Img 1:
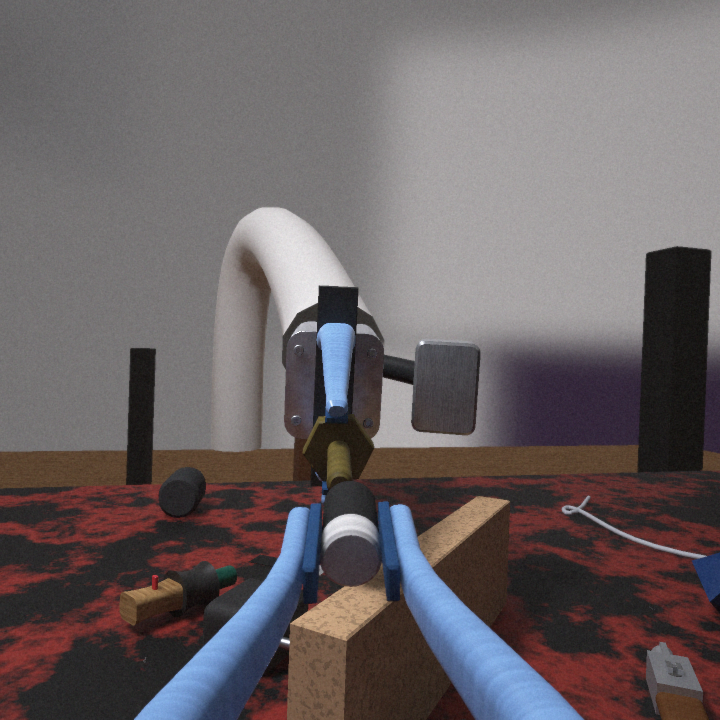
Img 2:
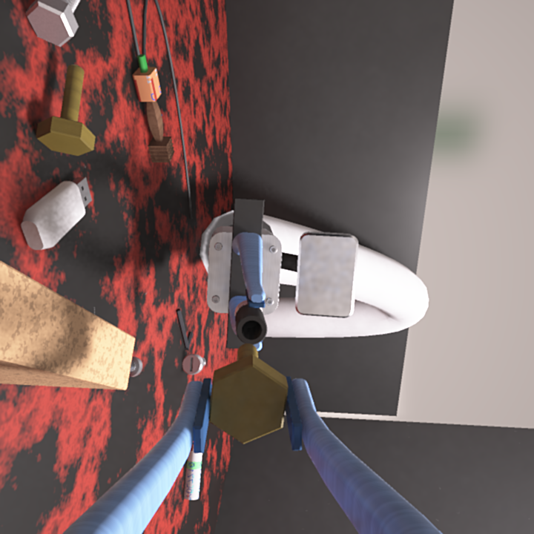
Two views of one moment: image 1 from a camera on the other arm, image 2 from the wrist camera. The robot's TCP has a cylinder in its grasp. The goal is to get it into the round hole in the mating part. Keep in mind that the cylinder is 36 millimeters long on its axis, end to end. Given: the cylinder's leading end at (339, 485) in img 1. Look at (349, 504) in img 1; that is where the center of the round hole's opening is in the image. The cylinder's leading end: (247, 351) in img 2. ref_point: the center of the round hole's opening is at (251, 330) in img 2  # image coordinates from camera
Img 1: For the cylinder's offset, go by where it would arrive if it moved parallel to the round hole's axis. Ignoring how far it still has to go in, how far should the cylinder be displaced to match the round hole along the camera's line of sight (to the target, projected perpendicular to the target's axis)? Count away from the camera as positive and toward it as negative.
-2.3 mm
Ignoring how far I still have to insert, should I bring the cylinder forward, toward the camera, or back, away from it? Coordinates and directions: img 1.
I should bring it forward.
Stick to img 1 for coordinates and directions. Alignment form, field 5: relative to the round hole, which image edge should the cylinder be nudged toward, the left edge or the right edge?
Right edge
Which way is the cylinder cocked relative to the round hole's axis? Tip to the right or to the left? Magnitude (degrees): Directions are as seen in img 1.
Right, 1°
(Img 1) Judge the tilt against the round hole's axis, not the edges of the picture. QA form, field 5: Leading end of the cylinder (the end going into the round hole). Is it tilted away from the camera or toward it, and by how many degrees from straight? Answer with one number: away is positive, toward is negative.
-3°
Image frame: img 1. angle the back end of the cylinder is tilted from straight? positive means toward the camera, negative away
-3°
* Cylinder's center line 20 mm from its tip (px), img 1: (338, 460)
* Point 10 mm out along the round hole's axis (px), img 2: (253, 338)
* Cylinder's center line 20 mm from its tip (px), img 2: (247, 377)
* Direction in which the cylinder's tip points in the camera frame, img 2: [-0.05, -0.18, 0.98]
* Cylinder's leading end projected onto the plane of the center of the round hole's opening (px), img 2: (245, 336)
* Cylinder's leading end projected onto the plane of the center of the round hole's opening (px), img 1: (339, 514)
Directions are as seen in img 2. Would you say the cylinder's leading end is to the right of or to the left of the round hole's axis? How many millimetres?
Left, 2.7 mm
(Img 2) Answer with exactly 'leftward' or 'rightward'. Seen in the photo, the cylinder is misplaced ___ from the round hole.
leftward
